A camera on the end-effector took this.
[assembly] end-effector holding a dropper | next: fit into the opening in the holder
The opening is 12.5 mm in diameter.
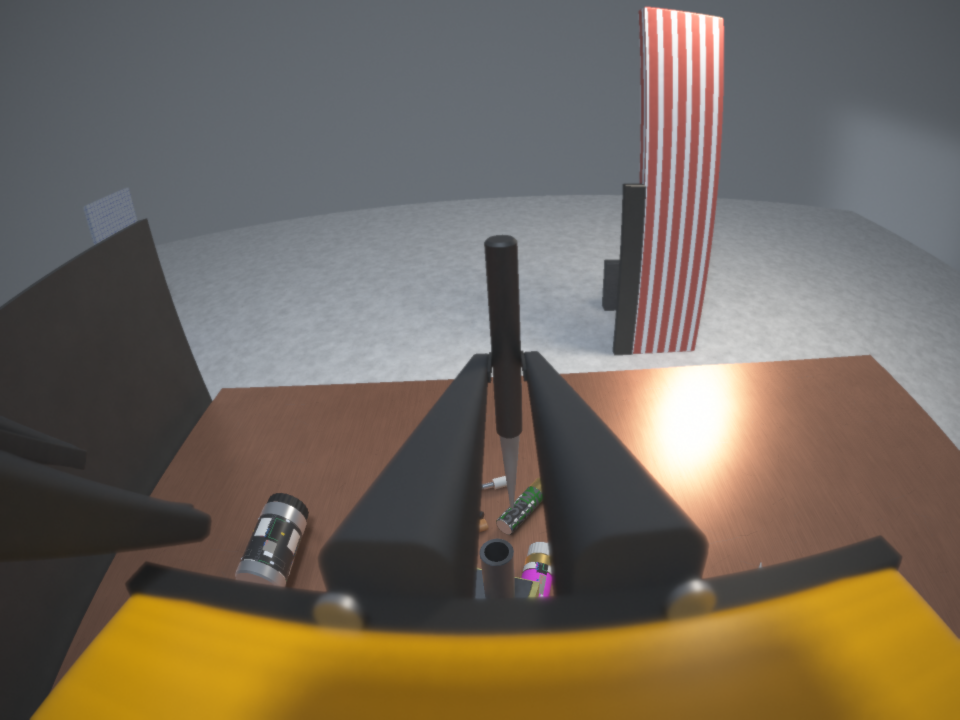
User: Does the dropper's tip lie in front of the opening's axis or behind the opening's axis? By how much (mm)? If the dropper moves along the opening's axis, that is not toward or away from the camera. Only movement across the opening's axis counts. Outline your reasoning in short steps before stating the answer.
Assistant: Tip at (512, 507), opening at (496, 551)
Gap along the axis ≈ 34.7 mm
Pushed straight in, it lands at (513, 549)
Its miss has a component of 1.2 px away from the viewer
Scale that way ≈ 1.6 px/mm
Offset = 1.2 / 1.6 = 0.7 mm
Answer: behind, 0.7 mm

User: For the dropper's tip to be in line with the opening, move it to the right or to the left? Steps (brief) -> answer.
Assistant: Tip at (512, 507), opening at (496, 551)
Gap along the axis ≈ 34.7 mm
Pushed straight in, it lands at (513, 549)
Its miss has a component of 16.8 px to the right
Scale that way ≈ 1.99 px/mm
Offset = 16.8 / 1.99 = 8.4 mm
Answer: left

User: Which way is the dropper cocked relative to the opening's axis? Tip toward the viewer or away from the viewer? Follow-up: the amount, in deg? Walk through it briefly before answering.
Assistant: Tip at (512, 507)
50 mm back along its center line: (509, 423)
If it were straight, that would be at (509, 423)
The difference has a component of 0.0 px toward the viewer
At about 1.71 px/mm, that's 0.0 / 1.71 = 0.0 mm
Its top leans asin(0.0 / 50) = 0° that way
Answer: 0°
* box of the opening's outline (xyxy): [484, 541, 508, 561]
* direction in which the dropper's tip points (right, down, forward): [0.07, 0.84, 0.54]
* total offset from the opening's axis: 8.5 mm
